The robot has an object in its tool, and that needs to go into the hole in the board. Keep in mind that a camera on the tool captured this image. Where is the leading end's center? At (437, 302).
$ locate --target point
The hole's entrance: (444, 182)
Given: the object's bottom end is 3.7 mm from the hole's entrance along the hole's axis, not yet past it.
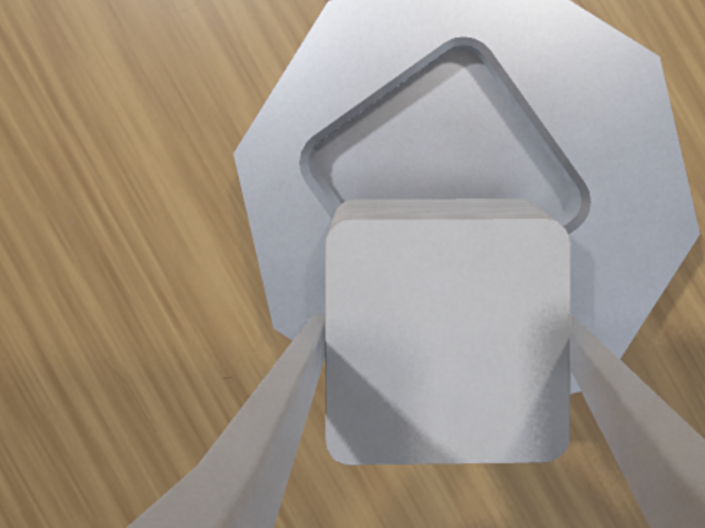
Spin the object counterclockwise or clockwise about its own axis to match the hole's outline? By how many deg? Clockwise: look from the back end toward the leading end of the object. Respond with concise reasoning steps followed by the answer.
Across its leading end, its midline runs from (333, 302) to (540, 301)
Matched to the hole, that would run from (352, 362) to (521, 241)
So it's rolled about 35° clockwise
So: 35° counterclockwise
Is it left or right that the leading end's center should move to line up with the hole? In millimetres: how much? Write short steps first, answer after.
Leading end at (437, 302), hole at (444, 182)
Gap along the axis ≈ 3.7 mm
Pushed straight in, it lands at (436, 297)
Its miss has a component of 7.7 px left
Scale that way ≈ 4.77 px/mm
Offset = 7.7 / 4.77 = 1.6 mm
So: 1.6 mm right
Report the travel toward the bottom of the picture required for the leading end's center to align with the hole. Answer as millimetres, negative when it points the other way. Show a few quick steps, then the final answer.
Leading end at (437, 302), hole at (444, 182)
Gap along the axis ≈ 3.7 mm
Pushed straight in, it lands at (436, 297)
Its miss has a component of 114.8 px toward the bottom of the picture
Scale that way ≈ 4.76 px/mm
Offset = 114.8 / 4.76 = 24.1 mm
So: -24.1
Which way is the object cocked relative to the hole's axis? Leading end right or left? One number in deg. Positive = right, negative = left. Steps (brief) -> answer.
Leading end at (437, 302)
20 mm back along its center line: (446, 335)
If it were straight, that would be at (440, 335)
The difference has a component of 5.7 px right
At about 5.65 px/mm, that's 5.7 / 5.65 = 1.0 mm
Its back end leans asin(1.0 / 20) = 3° that way, so its leading end points left
So: -3
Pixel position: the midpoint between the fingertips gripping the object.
(442, 326)
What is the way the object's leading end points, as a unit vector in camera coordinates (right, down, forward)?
[-0.03, -0.01, 1.00]
